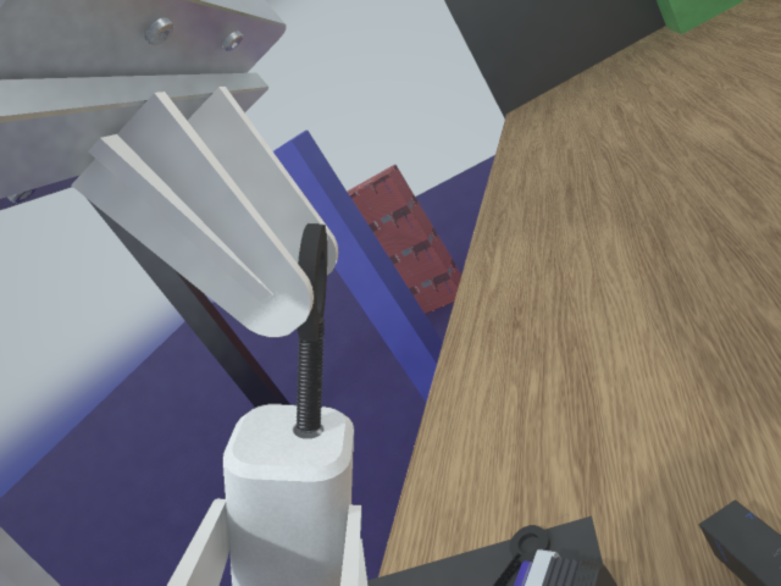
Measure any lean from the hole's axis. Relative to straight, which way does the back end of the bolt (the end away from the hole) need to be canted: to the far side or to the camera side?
Camera side
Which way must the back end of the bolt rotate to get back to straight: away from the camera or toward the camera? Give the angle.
Toward the camera, 9°
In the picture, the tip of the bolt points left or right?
left
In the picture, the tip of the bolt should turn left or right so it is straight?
right
